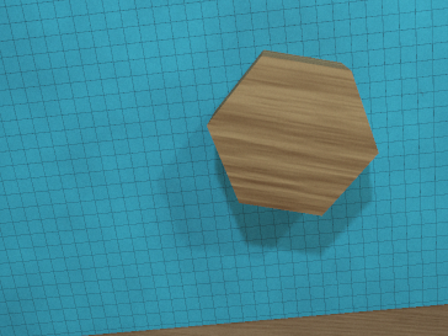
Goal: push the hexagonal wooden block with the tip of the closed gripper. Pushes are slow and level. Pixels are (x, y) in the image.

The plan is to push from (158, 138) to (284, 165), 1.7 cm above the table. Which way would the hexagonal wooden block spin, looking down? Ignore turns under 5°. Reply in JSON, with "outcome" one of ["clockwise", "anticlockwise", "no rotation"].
{"outcome": "anticlockwise"}
